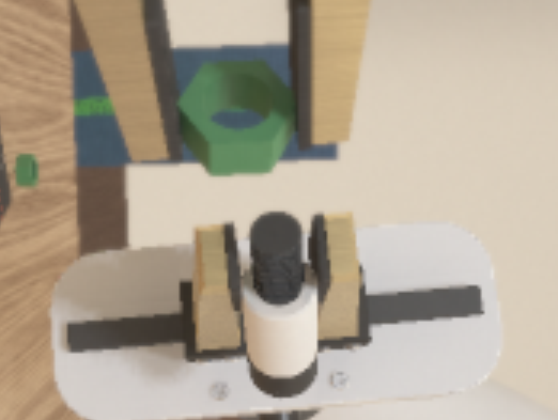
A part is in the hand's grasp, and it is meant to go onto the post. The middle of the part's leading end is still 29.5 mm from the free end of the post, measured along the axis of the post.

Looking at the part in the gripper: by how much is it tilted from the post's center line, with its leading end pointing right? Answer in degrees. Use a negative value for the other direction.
-4
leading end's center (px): (236, 134)
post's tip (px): (275, 232)
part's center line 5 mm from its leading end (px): (237, 115)
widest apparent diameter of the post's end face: 53 px
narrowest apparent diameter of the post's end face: 45 px
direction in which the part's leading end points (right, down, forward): [-0.01, 0.56, 0.83]
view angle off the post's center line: 32°
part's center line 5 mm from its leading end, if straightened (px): (234, 115)
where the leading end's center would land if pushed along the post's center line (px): (246, 233)
